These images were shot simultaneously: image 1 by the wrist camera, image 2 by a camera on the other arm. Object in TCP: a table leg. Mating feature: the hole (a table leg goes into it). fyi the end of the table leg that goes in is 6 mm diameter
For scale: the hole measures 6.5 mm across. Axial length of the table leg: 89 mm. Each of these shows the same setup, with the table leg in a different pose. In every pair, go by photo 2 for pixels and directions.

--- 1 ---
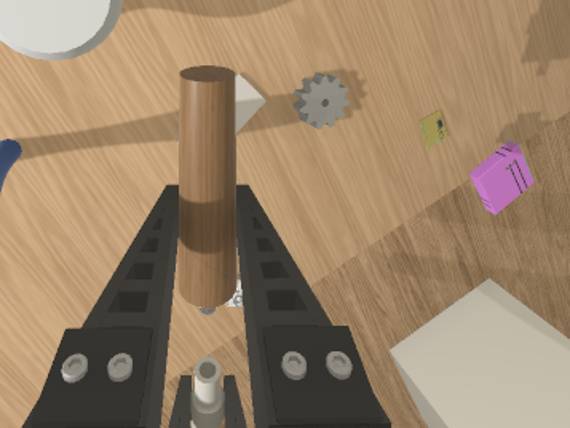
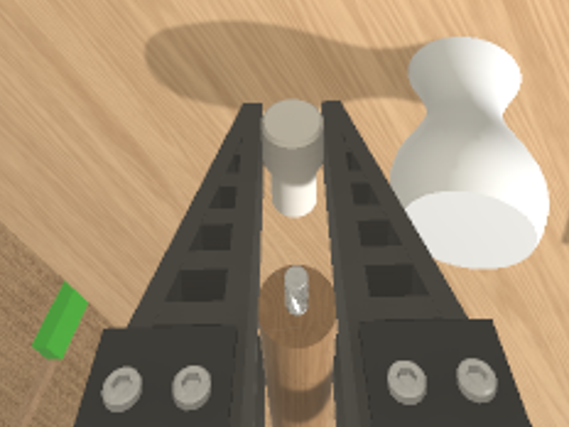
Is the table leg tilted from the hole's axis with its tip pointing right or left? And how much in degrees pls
0 deg
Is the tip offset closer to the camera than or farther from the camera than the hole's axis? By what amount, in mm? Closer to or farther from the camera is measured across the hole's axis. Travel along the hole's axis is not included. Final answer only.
0 mm
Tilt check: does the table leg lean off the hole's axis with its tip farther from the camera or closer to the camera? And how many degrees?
0 deg
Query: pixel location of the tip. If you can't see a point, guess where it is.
(296, 276)

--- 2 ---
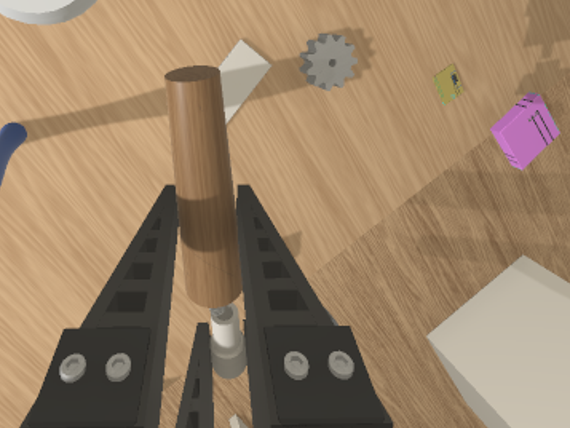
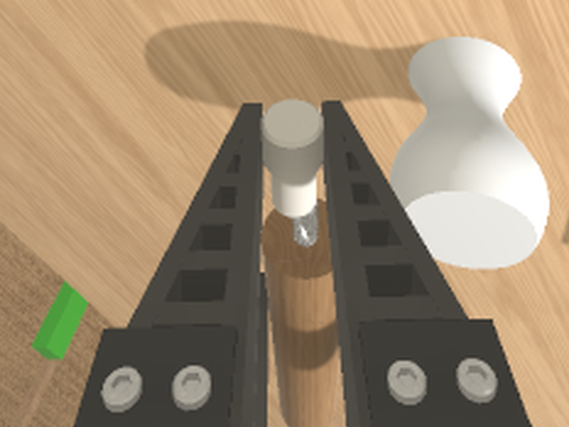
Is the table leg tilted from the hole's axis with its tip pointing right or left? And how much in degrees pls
0 deg
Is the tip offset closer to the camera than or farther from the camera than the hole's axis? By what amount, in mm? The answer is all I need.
0 mm
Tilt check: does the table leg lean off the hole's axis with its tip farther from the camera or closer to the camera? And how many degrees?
0 deg
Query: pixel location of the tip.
(304, 202)

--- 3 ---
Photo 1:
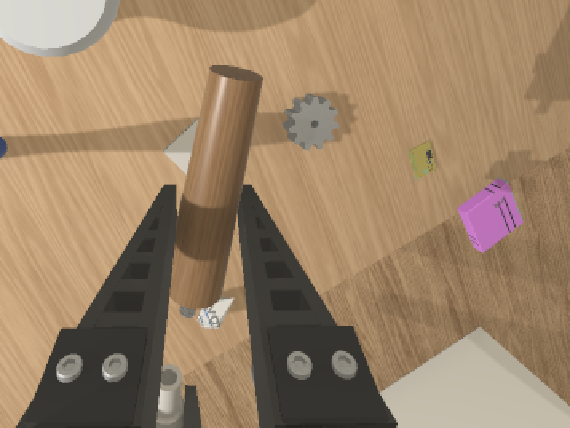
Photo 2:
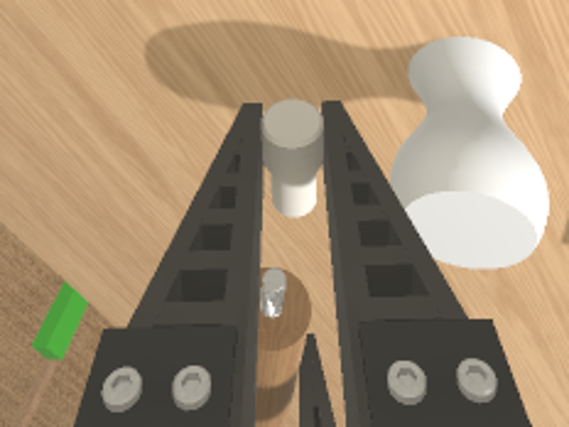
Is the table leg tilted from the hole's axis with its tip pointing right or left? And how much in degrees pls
right, 6 deg
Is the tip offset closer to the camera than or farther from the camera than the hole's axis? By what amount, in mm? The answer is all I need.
0 mm
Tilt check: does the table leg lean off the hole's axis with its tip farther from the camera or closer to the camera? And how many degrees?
0 deg
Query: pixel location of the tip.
(274, 278)

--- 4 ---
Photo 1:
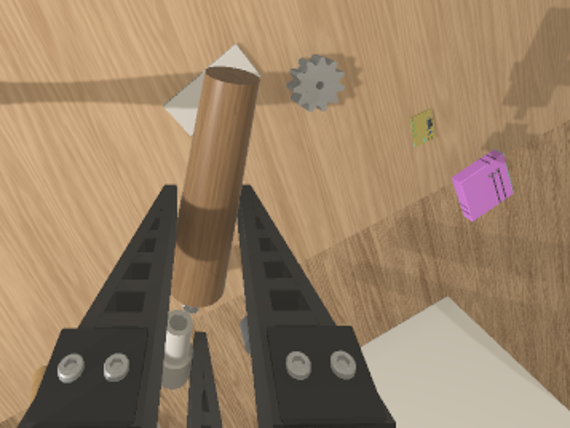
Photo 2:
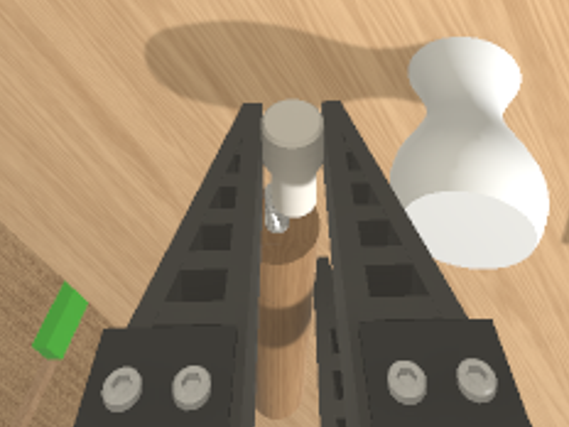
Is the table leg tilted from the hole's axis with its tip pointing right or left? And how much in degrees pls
right, 2 deg
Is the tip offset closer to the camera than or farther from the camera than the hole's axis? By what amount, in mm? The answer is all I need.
farther, 4 mm
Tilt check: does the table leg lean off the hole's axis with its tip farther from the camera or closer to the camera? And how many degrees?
0 deg
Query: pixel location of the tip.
(277, 190)
